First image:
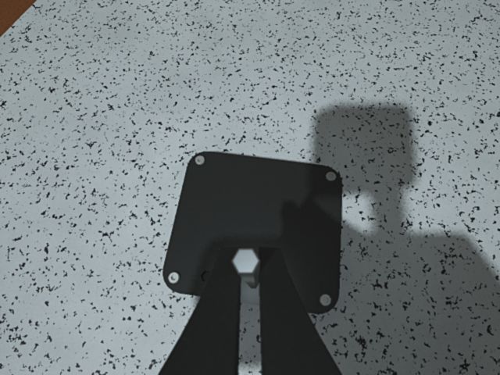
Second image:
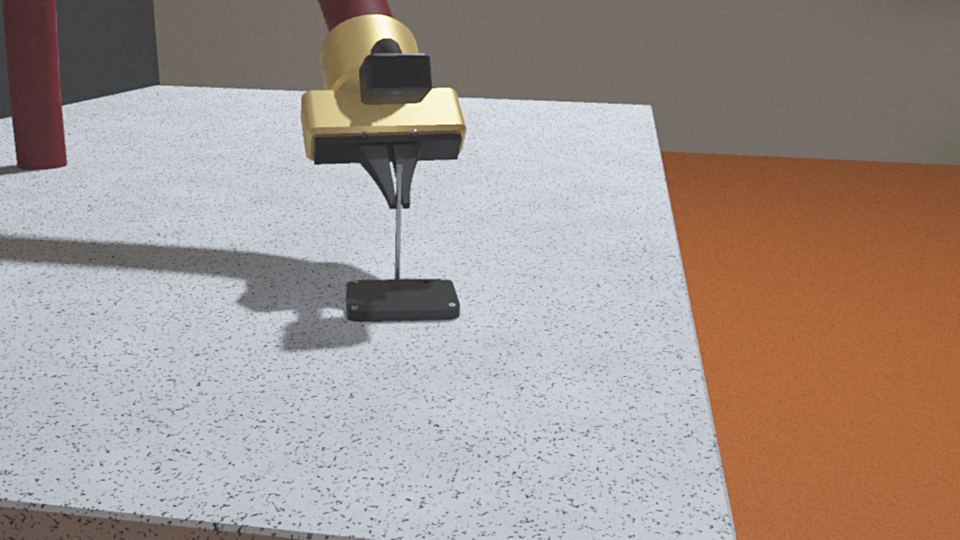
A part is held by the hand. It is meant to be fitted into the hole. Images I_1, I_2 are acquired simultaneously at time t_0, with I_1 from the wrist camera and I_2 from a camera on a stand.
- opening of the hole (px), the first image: (206, 276)
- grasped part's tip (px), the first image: (253, 283)
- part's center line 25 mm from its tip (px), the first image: (252, 280)
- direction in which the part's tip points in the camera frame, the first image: [0.03, 0.36, 0.93]
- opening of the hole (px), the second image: (425, 282)
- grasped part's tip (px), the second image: (397, 279)
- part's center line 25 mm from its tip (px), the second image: (398, 243)
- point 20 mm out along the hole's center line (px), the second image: (426, 253)
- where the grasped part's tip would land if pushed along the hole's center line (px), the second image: (397, 282)
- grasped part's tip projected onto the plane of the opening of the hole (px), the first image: (253, 284)

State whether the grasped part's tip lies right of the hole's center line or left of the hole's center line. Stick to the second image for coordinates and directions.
left

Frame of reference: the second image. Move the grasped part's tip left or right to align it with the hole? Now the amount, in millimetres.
right, 18.9 mm

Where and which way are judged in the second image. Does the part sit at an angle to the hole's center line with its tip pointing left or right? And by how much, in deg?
left, 1°

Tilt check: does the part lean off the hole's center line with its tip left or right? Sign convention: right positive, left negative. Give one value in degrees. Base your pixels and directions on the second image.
-1

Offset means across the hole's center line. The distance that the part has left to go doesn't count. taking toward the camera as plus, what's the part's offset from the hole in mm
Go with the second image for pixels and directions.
+0.9 mm

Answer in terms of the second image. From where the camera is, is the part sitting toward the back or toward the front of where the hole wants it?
front
